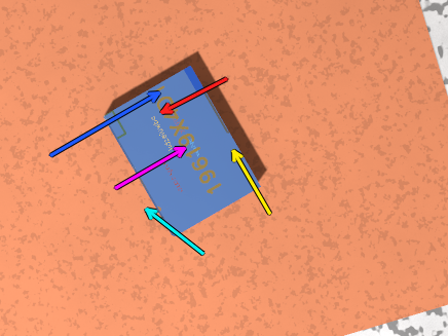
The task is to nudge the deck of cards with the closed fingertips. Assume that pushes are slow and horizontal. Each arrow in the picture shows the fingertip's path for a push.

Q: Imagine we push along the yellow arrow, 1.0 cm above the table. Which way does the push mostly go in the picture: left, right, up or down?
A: up

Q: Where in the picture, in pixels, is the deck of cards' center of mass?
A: [180, 151]

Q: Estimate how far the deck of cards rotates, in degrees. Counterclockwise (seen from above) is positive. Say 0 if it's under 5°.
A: 24
